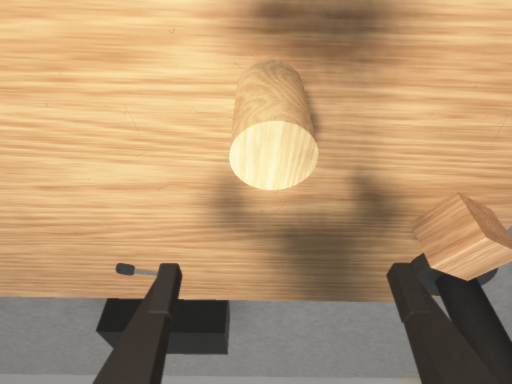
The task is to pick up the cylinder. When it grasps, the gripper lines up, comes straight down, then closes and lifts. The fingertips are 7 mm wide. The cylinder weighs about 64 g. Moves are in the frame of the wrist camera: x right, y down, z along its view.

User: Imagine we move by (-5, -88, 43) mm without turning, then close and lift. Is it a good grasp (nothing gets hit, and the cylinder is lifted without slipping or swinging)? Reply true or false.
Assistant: false

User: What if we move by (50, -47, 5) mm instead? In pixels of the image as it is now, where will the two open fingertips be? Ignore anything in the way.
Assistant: (312, 145) and (510, 145)

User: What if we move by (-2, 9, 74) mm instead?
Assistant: (208, 253) and (333, 253)

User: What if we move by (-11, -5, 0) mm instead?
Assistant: (152, 256) and (359, 256)

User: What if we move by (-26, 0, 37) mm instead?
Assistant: (148, 249) and (303, 249)

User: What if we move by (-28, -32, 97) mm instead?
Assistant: (175, 187) and (286, 187)

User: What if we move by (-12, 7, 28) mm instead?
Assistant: (171, 267) and (336, 267)

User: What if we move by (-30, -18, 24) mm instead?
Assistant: (129, 215) and (300, 214)

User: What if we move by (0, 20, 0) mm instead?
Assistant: (181, 321) and (388, 321)
